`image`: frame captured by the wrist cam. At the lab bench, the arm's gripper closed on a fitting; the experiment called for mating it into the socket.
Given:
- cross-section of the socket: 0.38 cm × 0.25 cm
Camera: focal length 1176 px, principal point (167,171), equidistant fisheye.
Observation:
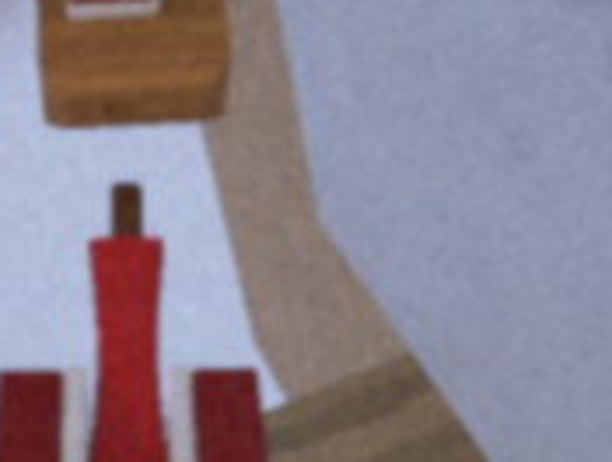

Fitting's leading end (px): (125,187)
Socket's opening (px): (120,109)
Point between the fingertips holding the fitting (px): (127,393)
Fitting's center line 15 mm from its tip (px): (127,312)
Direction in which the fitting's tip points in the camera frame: [-0.03, -0.85, 0.53]
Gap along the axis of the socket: 6 mm
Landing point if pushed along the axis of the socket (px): (122,140)
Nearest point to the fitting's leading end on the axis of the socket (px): (124,157)
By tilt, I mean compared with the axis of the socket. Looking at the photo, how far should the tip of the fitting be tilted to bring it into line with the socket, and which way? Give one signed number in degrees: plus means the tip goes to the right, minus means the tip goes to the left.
-3°
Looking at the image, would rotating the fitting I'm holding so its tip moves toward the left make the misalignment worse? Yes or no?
No
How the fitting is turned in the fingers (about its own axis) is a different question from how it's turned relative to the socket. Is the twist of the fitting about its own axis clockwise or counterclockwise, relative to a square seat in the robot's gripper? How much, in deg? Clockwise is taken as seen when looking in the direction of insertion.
Hard to tell from this view: somewhere between 21° clockwise and 24° counterclockwise. A closer look or another angle would help.
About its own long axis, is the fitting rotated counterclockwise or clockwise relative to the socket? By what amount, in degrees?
Can't tell exactly from this view: somewhere between 21° clockwise and 24° counterclockwise. A closer look or another angle would help.
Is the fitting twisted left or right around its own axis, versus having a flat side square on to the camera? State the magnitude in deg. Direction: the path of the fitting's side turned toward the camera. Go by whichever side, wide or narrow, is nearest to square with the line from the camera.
Hard to tell from this view: somewhere between 18° left and 28° right. A closer look or another angle would help.
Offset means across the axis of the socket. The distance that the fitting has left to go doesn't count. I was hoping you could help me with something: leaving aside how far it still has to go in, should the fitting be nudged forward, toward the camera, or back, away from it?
forward
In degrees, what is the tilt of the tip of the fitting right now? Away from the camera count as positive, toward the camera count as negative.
+2°
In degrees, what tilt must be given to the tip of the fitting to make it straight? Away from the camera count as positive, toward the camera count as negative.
-2°
